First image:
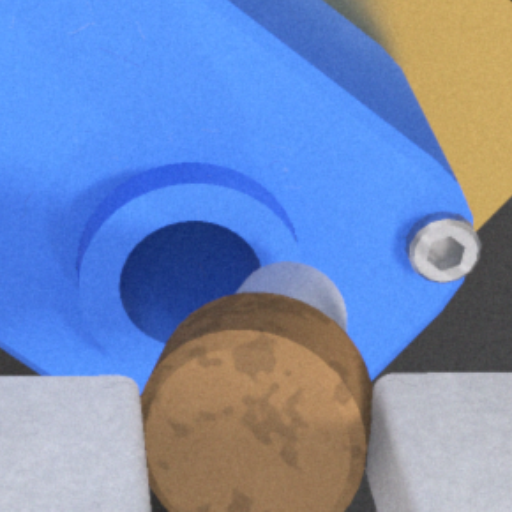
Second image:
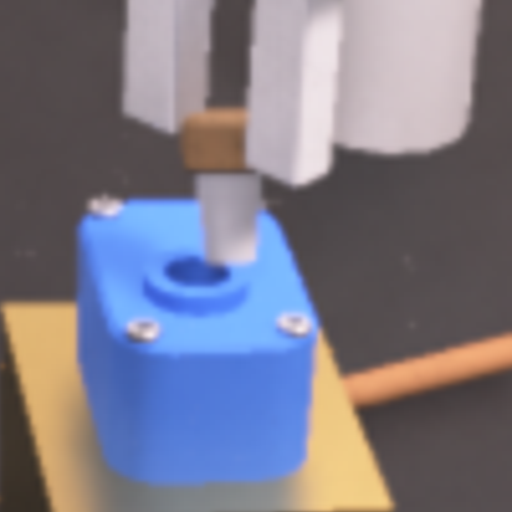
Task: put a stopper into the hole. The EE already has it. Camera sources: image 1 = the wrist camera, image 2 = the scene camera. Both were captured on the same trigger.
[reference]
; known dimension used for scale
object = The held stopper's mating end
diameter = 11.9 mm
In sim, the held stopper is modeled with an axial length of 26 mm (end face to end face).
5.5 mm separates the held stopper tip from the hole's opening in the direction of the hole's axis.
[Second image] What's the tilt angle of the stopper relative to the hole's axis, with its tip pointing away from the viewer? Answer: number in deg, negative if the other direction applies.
-17
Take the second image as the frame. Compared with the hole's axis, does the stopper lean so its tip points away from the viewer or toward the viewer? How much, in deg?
Toward, 17°
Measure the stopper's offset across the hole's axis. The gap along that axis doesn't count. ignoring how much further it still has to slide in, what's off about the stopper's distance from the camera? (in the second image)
it's too close
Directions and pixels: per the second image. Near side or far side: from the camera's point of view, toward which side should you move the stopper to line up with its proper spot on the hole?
Far side
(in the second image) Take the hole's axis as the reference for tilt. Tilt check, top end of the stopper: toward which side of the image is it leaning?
Left
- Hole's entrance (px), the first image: [191, 285]
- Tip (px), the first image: [290, 315]
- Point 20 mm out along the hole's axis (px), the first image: [212, 416]
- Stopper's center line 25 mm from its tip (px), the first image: [249, 437]
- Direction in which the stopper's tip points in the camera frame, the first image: [0.23, -0.18, 0.96]
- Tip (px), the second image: [230, 259]
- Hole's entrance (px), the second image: [196, 272]
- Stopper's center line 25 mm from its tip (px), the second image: [227, 122]
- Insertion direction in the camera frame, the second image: [-0.04, 0.81, 0.59]
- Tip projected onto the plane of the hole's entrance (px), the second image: [228, 286]
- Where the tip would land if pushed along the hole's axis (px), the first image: [281, 282]
